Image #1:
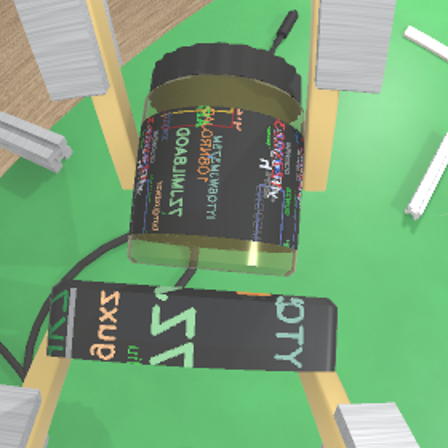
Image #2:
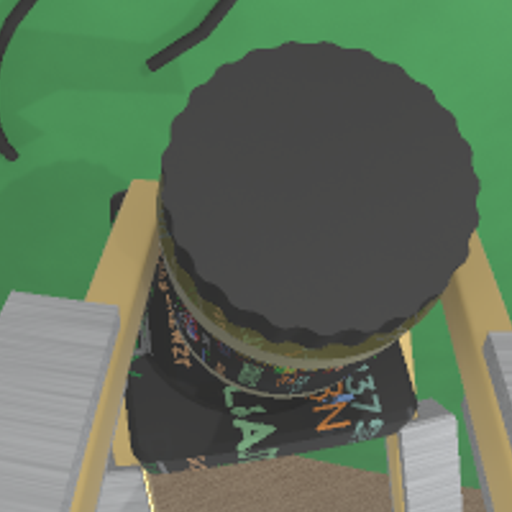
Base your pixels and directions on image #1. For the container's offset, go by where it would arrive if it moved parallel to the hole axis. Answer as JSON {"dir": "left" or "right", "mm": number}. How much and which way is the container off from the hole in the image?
{"dir": "right", "mm": 8}
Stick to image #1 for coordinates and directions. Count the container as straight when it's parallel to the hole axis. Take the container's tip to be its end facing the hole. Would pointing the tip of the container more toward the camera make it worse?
No
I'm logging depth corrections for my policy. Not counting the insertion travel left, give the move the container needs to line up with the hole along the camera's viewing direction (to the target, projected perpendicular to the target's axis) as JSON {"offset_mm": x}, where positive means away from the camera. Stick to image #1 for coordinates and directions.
{"offset_mm": 3}
